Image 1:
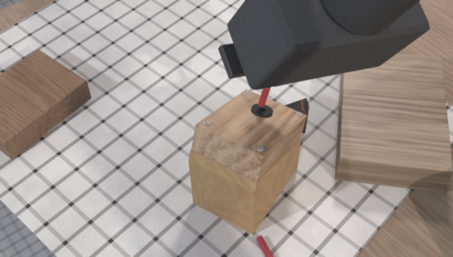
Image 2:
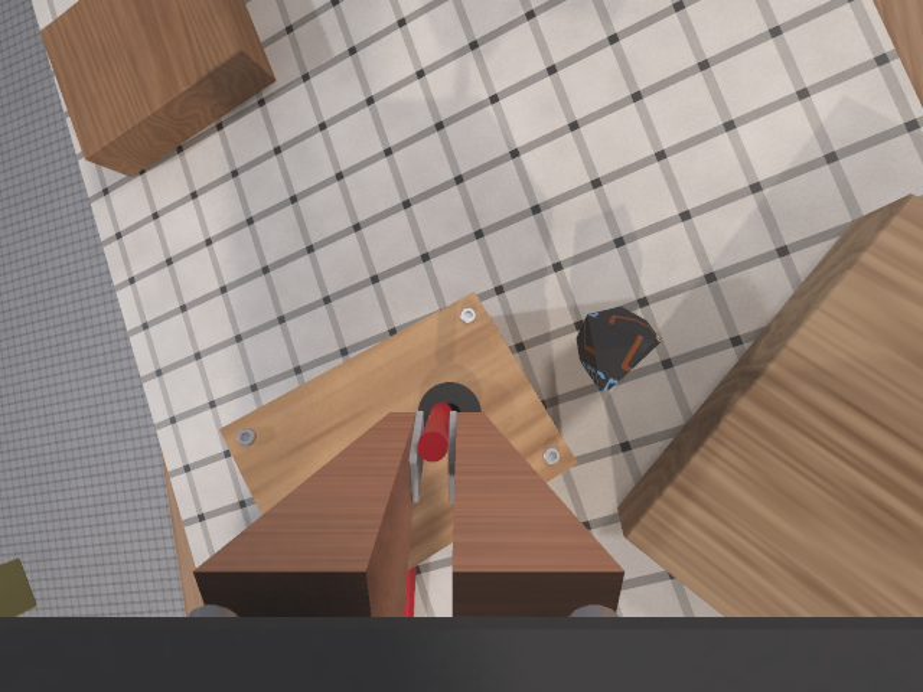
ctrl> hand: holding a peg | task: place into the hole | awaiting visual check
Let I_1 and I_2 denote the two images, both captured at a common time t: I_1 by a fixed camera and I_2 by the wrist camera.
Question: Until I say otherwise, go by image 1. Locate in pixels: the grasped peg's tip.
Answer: (261,104)
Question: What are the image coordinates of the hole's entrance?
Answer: (262,109)
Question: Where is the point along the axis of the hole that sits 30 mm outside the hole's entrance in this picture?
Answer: (270,75)
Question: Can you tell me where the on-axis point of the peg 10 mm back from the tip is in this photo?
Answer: (264,95)
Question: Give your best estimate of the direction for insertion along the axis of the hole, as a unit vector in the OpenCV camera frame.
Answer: [-0.18, 0.84, 0.51]
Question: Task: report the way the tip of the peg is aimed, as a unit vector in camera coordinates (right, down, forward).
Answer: [-0.22, 0.70, 0.68]
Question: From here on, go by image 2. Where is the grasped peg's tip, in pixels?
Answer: (441,413)
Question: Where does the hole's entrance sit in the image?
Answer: (449,413)
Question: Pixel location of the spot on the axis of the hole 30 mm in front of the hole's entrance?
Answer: (457,406)
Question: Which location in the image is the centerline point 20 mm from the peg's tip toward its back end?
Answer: (437,427)
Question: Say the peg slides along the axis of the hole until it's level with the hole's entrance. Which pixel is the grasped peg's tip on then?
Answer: (441,414)
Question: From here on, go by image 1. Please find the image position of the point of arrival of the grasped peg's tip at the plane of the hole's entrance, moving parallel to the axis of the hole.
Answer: (259,109)
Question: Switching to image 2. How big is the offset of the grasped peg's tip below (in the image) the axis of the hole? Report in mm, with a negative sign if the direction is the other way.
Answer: 0.1
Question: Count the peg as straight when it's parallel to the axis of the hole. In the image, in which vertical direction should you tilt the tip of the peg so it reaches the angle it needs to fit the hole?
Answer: Down
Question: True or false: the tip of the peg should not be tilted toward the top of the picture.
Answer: True
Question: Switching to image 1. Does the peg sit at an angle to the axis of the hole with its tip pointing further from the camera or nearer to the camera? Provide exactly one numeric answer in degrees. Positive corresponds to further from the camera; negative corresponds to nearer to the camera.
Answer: 12
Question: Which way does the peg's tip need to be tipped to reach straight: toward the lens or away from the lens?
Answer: Toward the lens, by 12°.
